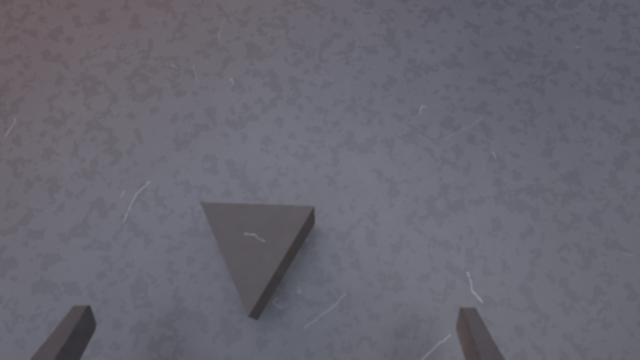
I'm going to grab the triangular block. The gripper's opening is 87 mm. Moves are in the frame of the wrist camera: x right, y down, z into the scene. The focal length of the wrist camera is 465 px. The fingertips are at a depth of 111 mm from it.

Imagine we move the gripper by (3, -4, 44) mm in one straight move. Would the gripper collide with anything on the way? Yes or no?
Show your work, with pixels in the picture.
Path of the gripper's tip: (275, 315) to (296, 263)
Height above the table: 28 mm to -13 mm
After 28 mm, a finger hits the table at (145, 290).
Answer: Yes

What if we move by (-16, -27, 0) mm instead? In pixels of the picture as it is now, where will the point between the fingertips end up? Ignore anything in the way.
(210, 203)

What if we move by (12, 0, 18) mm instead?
(323, 297)
